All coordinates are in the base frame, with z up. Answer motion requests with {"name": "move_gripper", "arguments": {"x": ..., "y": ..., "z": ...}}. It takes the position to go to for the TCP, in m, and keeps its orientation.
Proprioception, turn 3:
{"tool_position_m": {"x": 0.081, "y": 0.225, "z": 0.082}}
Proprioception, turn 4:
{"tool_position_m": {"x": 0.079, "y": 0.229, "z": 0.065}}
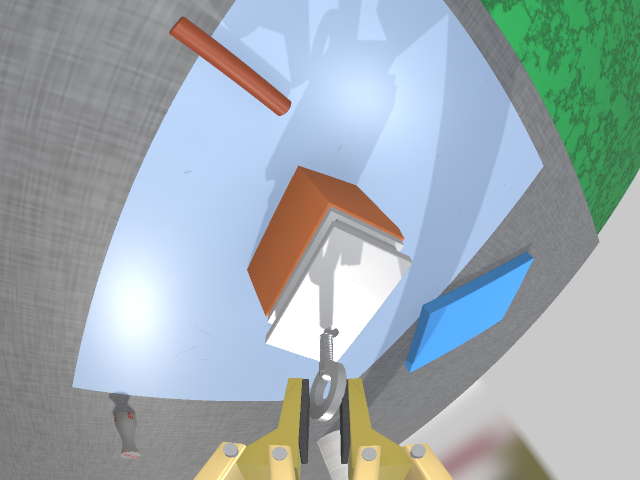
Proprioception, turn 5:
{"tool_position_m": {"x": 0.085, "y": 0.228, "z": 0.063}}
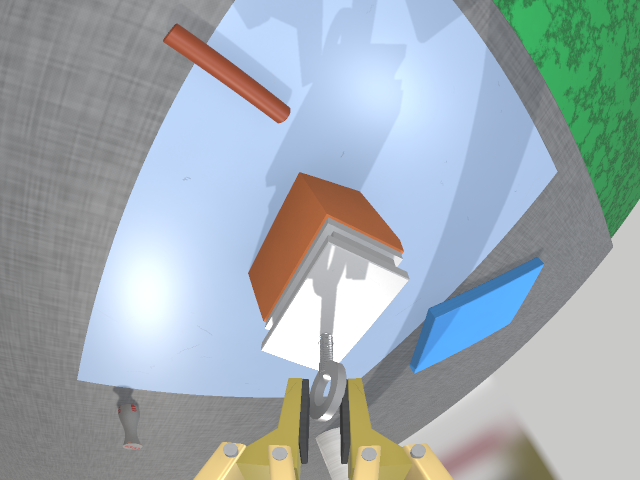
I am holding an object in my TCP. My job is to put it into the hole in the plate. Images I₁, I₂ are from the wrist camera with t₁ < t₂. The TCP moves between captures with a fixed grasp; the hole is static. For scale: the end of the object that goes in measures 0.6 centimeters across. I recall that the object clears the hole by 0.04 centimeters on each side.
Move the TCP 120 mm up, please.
{"name": "move_gripper", "arguments": {"x": 0.085, "y": 0.228, "z": 0.183}}
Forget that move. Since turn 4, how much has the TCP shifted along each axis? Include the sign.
{"x": 0.006, "y": -0.001, "z": -0.002}
